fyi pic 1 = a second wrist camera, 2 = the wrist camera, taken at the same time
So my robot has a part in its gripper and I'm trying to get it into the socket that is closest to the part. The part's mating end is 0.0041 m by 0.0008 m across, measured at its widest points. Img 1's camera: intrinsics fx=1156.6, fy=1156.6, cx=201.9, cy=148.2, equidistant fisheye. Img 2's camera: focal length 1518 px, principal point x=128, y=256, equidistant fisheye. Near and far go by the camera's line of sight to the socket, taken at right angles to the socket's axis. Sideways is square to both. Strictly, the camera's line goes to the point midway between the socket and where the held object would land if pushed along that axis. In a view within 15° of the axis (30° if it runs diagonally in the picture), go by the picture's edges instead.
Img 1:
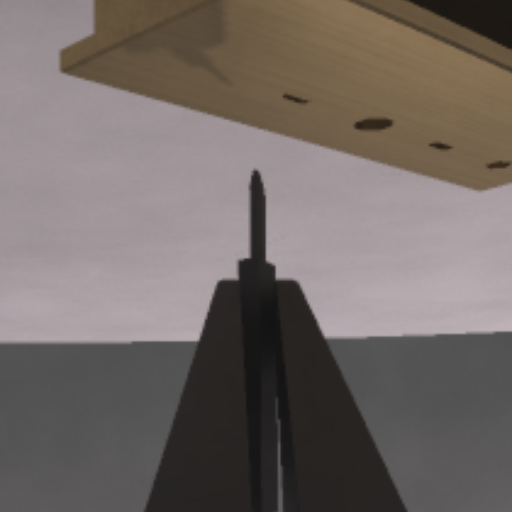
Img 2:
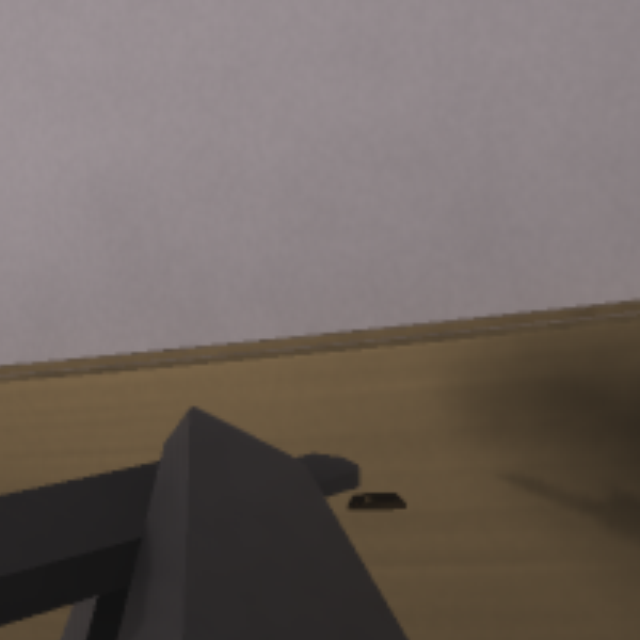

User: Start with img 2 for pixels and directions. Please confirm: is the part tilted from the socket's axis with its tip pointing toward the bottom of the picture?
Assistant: yes
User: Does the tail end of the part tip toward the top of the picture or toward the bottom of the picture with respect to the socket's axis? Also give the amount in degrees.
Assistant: up, 3°
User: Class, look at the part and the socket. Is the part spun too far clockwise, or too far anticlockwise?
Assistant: clockwise
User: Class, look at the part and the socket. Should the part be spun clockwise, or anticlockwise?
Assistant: anticlockwise
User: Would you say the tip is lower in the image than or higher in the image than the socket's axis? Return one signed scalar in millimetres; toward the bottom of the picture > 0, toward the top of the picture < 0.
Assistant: -2.9
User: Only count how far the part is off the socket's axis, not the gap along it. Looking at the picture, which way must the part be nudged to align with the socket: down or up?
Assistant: Down
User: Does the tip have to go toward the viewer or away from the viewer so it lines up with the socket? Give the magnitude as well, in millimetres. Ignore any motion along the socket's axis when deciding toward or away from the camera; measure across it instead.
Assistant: away, 4.1 mm
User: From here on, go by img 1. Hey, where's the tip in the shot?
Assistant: x=256, y=170
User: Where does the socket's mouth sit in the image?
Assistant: x=295, y=99
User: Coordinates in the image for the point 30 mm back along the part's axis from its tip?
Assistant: x=258, y=433
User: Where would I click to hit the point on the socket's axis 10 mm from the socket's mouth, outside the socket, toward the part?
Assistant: x=300, y=181
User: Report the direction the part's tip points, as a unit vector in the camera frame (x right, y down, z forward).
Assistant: [0.00, -0.97, 0.26]
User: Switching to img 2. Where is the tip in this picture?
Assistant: x=349, y=463
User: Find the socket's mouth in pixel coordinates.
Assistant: x=375, y=501
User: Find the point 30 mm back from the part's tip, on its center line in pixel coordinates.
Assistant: x=19, y=552
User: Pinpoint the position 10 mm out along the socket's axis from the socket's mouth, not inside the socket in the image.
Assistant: x=300, y=536
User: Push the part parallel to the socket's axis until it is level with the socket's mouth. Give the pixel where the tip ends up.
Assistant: x=408, y=438
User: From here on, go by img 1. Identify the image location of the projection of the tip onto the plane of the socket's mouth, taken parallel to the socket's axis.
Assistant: x=252, y=103
